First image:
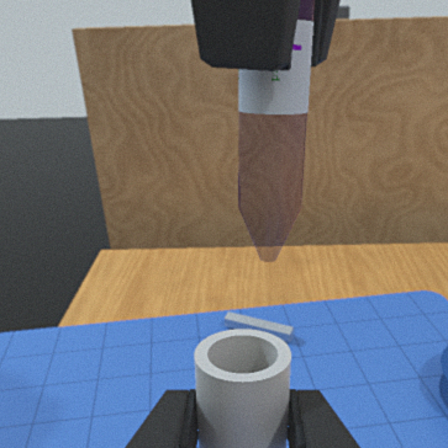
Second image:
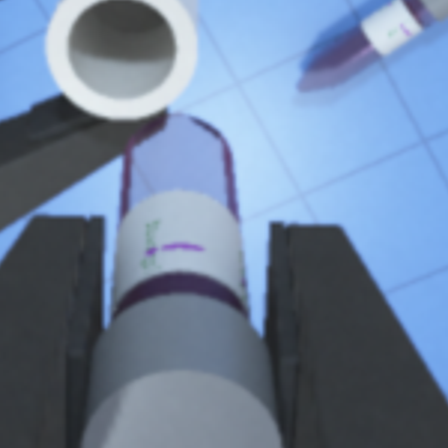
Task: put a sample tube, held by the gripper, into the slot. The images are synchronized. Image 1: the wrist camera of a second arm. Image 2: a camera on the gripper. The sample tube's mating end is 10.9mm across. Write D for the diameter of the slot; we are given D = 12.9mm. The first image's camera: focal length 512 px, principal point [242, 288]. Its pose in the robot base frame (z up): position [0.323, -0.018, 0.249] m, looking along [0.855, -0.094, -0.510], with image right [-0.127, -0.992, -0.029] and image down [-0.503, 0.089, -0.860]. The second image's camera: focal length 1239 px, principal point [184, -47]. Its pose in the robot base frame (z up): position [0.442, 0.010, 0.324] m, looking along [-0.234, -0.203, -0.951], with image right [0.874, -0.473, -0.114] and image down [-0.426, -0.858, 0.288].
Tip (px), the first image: [267, 259]
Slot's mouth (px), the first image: [242, 353]
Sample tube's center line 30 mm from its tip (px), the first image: [274, 79]
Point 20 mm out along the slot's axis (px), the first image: [242, 251]
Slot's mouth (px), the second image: [121, 48]
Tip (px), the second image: [177, 123]
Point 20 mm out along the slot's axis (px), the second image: [108, 119]
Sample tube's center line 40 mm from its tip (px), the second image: [180, 351]
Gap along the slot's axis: 16.2 mm
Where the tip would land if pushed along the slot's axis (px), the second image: [181, 66]
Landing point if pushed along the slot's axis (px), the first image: [266, 337]
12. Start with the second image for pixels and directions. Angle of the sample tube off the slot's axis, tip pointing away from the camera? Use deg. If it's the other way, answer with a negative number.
0.0
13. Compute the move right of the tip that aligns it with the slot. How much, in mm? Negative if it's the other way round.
-7.1
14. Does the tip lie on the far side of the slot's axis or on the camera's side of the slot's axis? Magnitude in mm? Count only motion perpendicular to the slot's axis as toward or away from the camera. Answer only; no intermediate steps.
Far side, 1.3 mm
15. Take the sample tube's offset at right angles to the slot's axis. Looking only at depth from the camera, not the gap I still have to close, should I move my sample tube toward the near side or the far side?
Toward the near side.
